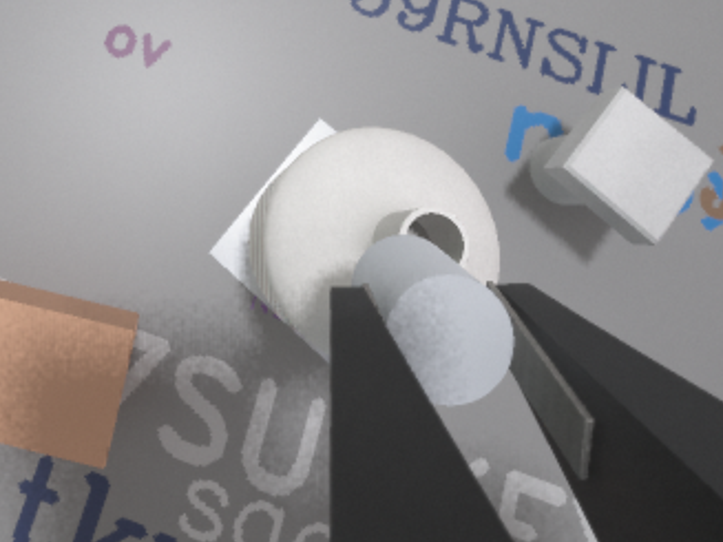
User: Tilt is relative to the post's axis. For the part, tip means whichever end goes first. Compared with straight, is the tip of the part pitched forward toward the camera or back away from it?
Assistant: The tip is pitched forward toward the camera.
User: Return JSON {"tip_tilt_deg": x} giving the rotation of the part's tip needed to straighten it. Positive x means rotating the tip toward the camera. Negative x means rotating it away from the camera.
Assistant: {"tip_tilt_deg": -2}
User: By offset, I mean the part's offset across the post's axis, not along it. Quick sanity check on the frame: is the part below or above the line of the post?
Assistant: Below
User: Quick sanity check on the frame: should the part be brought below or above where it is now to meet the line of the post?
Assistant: Above
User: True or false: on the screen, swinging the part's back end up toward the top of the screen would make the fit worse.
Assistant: False
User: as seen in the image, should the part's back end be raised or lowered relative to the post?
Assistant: it should be raised.
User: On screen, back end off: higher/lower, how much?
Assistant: Lower, 16°
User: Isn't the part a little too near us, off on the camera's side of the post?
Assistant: Yes
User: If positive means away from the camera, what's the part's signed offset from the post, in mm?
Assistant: -7 mm
